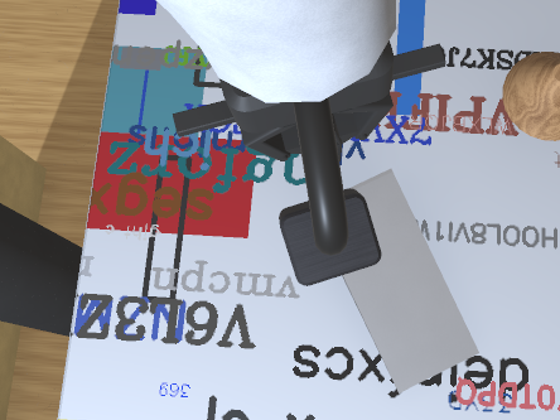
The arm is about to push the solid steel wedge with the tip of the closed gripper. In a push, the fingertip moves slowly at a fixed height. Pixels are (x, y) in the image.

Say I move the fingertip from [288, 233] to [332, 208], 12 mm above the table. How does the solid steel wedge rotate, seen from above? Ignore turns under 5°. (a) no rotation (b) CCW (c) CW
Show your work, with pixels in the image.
In the image, it goes mostly right.
The center of mass is at [383, 258].
The push's line passes above the center of mass.
Pushing right, above the center of mass, turns it clockwise.
Answer: c
